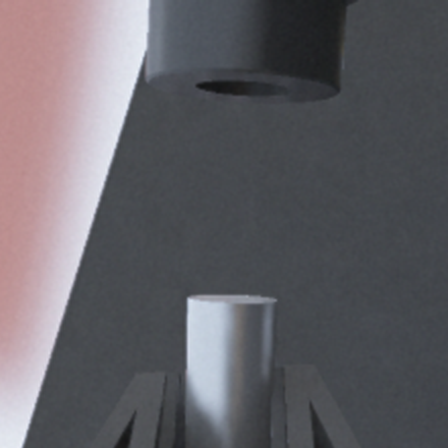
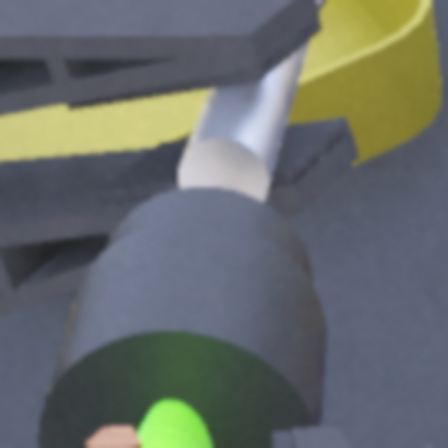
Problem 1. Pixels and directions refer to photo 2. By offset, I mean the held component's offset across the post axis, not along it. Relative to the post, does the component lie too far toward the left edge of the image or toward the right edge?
It lies too far toward the right edge.
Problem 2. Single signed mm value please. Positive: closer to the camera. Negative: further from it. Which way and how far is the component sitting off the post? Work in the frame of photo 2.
0.7
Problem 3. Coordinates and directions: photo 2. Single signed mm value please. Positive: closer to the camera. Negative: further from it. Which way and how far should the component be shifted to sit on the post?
-0.7
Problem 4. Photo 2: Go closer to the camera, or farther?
Farther.
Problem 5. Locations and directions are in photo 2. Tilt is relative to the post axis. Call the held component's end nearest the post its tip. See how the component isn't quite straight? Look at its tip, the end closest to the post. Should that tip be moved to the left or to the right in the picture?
Right
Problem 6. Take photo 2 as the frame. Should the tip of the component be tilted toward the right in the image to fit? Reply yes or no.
yes
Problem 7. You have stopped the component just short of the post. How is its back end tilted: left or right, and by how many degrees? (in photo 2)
Right, 4°
